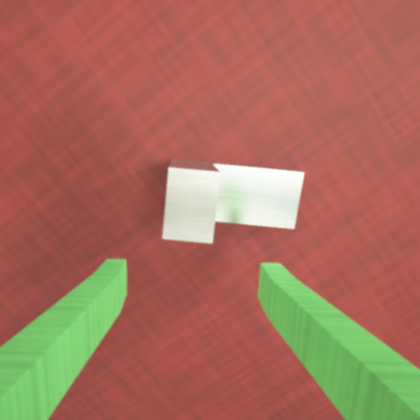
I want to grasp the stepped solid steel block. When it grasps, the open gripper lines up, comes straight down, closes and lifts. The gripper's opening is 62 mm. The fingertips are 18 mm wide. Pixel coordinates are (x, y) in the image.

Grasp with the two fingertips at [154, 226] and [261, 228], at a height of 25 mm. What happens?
It's held firmly, and lifts cleanly.
